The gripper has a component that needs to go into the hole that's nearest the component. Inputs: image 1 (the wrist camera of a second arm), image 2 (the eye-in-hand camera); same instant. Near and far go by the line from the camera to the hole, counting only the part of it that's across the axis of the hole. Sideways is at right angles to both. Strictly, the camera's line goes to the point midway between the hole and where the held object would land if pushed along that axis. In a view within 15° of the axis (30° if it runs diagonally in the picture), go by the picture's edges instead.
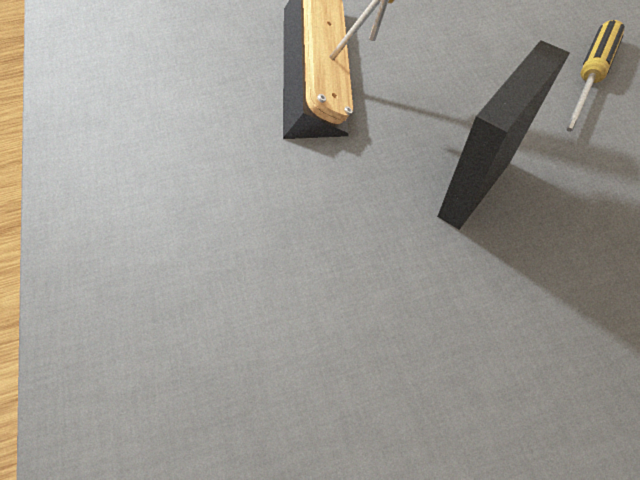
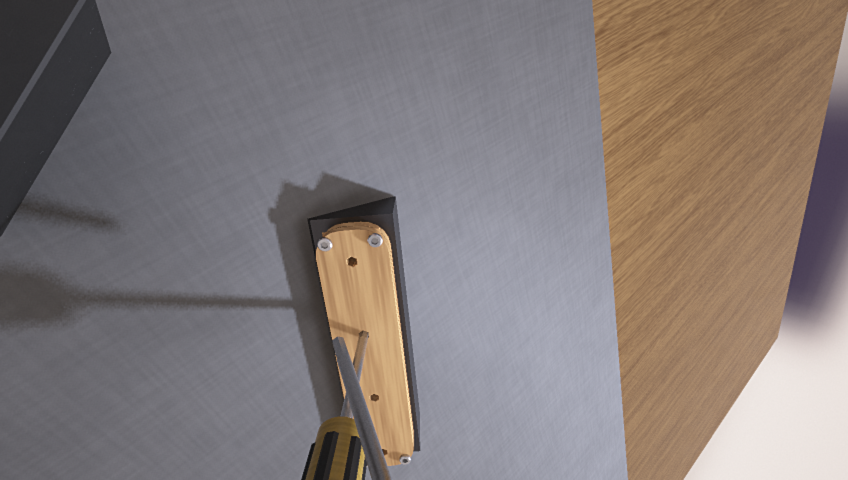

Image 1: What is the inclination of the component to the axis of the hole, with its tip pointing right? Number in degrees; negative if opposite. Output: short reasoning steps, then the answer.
Tip at (372, 39)
20 mm back along its center line: (381, 9)
If it were straight, that would be at (392, 15)
The difference has a component of 11.8 px left
At about 1.64 px/mm, that's 11.8 / 1.64 = 7.2 mm
Its rear end leans asin(7.2 / 20) = 21° that way, so its tip points right
Answer: 21
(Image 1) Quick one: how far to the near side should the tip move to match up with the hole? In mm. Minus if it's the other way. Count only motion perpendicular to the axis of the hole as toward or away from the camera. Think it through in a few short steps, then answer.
Image 1: tip at (372, 39), hole at (334, 95)
Image 2: tip at (337, 340), hole at (351, 261)
Let g be the gap along the axis, d the offset away from image 1's camera, and s the offset to the right in image 1
s ≈ -5.6 mm
In image 1 it looks 42.5 mm out along the axis: 0.84 g + 0.54 d + 0.01 s = 42.5
In image 2 it looks 28.9 mm out along the axis: 0.45 g + 0.89 d - 0.05 s = 28.9
Solving: g = 44.4 mm, d = 9.7 mm
Answer: 9.7
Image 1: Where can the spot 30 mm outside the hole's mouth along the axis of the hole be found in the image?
(360, 66)
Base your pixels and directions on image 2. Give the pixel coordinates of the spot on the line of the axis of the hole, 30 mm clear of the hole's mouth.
(340, 294)
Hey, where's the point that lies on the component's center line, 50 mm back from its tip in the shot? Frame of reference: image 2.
(375, 459)
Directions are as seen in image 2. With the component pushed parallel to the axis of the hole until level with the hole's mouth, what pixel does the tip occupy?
(355, 283)
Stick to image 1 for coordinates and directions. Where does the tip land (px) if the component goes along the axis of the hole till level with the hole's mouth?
(333, 84)
